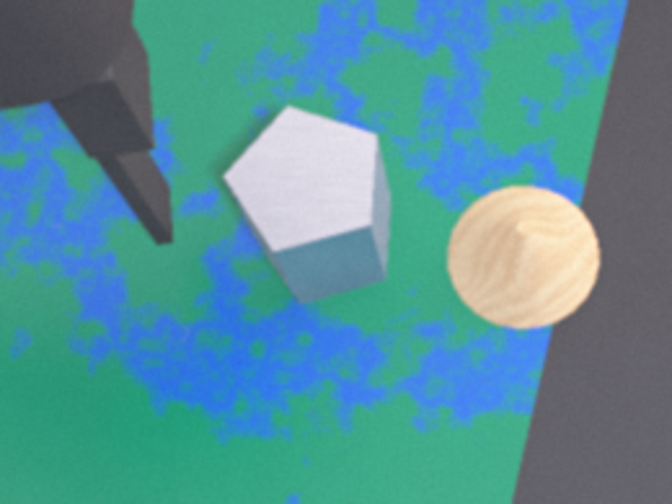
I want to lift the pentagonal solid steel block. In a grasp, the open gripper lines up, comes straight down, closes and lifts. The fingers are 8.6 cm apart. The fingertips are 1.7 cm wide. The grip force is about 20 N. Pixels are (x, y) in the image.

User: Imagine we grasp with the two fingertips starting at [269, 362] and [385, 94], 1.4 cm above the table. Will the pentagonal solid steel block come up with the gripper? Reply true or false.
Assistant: true
